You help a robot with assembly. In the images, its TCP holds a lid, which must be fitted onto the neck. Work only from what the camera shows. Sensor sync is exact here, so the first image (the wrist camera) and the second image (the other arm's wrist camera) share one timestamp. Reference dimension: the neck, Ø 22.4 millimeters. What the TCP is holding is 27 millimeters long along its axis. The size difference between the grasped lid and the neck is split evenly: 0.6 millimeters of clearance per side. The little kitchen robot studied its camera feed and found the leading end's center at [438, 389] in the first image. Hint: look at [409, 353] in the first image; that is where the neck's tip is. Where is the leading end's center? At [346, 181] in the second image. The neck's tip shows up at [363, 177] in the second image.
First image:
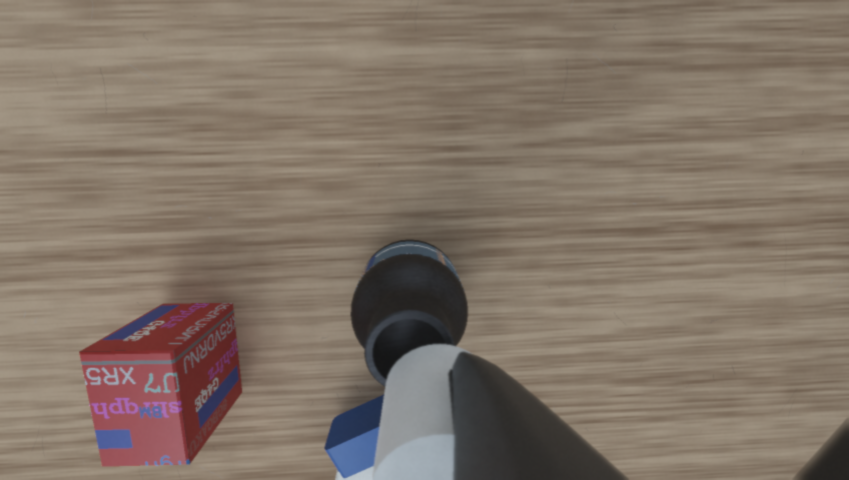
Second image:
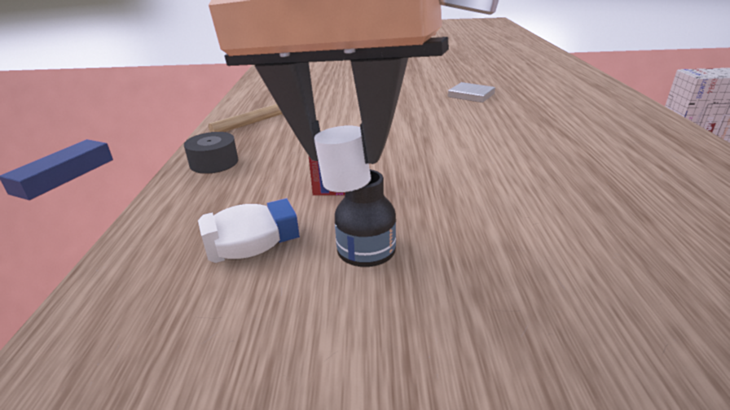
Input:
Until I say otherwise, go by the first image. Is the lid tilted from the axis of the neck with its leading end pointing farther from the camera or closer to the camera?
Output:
Closer

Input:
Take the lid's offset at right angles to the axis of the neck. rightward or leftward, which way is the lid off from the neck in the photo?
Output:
rightward

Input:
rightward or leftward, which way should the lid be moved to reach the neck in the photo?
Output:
leftward

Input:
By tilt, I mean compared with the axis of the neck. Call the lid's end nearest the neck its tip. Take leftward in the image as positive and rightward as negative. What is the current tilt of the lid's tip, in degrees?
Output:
-2.5°

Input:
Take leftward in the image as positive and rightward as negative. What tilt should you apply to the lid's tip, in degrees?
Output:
2.5°

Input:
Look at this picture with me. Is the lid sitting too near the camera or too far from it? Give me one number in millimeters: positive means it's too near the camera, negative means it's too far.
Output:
-9.4 mm

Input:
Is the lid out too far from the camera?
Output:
Yes
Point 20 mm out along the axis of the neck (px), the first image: [409, 405]
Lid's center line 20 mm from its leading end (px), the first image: [442, 459]
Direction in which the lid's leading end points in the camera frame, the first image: [0.00, -0.30, 0.95]
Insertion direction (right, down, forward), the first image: [-0.04, -0.20, 0.98]
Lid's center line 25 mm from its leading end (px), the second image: [339, 138]
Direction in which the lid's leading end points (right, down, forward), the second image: [0.13, 0.87, 0.48]
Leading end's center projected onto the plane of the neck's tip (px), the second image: [347, 183]
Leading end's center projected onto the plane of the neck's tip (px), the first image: [438, 385]

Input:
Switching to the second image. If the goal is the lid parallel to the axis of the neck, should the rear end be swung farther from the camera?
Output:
No

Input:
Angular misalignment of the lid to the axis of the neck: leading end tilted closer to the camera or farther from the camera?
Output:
Closer
